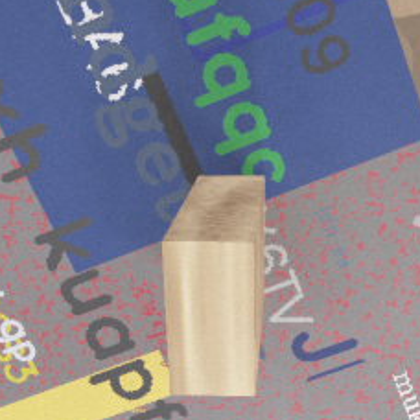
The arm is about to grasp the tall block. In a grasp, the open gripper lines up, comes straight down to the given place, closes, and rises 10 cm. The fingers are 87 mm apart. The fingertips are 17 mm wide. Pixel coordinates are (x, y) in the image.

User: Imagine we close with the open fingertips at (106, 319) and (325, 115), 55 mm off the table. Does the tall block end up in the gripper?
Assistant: No
